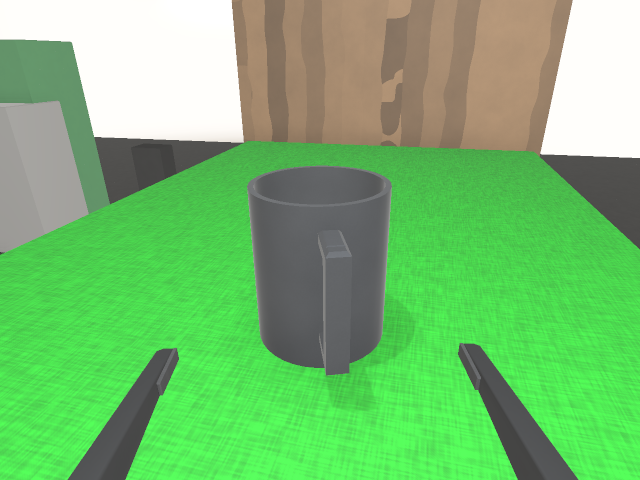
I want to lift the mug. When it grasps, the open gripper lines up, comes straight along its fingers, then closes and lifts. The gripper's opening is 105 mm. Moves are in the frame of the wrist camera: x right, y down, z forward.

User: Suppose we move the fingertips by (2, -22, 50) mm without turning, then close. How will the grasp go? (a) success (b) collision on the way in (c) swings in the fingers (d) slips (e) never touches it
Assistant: a

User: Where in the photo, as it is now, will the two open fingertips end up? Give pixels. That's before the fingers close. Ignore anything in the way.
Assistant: (217, 280) and (428, 277)

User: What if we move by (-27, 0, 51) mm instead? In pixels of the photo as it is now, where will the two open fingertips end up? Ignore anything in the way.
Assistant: (159, 324) and (369, 321)

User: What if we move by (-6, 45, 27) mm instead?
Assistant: (186, 437) and (424, 433)
